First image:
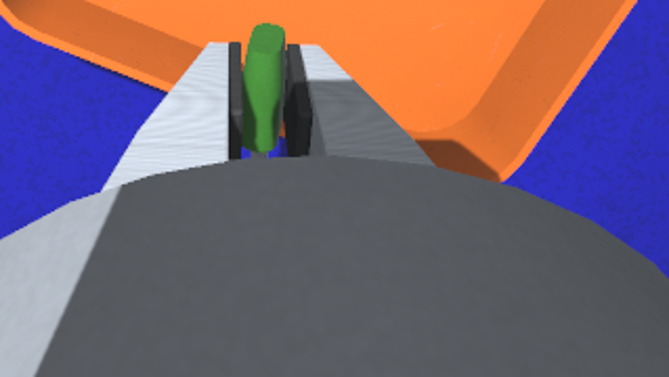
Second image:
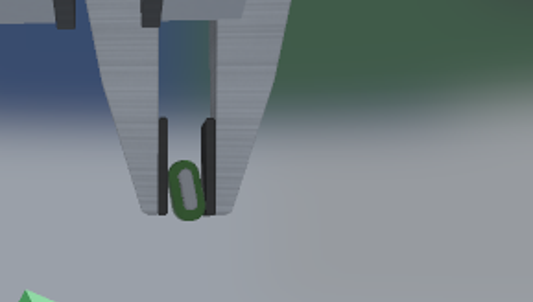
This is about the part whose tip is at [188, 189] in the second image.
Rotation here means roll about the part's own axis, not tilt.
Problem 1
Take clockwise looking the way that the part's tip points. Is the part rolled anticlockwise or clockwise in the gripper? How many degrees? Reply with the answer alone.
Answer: clockwise, 11°
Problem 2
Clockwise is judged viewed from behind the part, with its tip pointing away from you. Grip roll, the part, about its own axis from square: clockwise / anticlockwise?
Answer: clockwise
